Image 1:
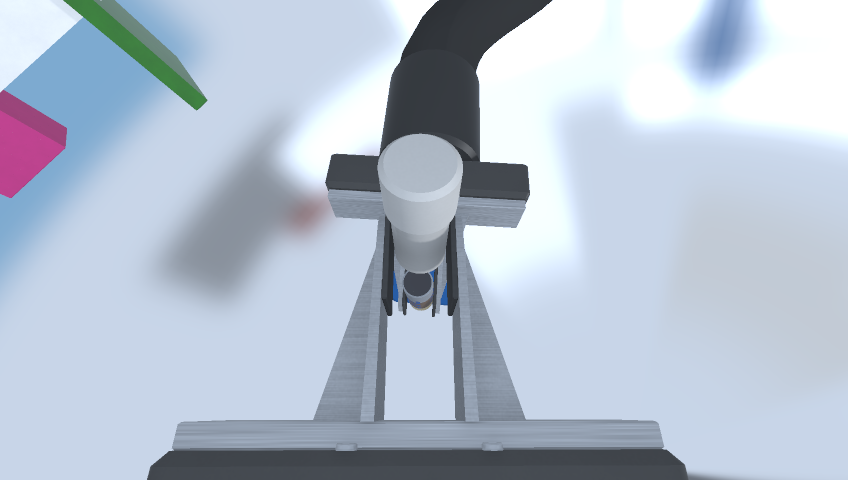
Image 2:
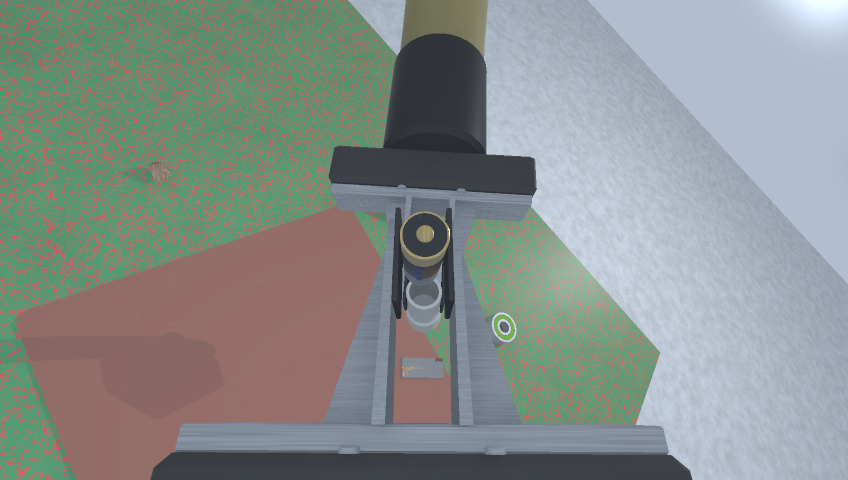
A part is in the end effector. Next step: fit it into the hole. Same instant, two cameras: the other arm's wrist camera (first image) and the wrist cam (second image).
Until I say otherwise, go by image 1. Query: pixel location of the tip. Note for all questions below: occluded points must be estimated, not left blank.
(417, 282)
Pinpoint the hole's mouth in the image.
(420, 250)
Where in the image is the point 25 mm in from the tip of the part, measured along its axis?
(419, 291)
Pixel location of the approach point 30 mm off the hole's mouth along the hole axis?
(420, 280)
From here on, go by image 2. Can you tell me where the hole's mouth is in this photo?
(424, 291)
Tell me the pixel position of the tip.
(421, 268)
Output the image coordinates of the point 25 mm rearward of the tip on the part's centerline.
(422, 254)
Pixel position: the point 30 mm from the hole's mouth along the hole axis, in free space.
(424, 270)
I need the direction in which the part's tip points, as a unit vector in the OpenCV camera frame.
[-0.03, 0.26, 0.96]
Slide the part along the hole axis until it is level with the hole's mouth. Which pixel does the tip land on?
(421, 295)
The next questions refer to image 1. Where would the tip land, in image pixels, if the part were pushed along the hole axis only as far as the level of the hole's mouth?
(417, 245)
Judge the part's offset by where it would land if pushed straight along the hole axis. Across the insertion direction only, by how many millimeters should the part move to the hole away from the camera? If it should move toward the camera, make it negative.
-2 mm
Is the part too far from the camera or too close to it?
Too far from the camera, by 2 mm.
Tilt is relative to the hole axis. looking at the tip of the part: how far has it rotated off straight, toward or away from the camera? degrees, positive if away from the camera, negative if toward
-10°
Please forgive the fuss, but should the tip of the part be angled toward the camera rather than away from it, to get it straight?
No
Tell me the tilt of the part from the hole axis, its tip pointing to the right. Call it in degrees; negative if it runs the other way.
-2
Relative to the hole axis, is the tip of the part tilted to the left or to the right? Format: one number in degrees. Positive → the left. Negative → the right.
2
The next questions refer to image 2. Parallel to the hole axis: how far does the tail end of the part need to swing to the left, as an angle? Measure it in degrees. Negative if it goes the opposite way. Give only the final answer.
1
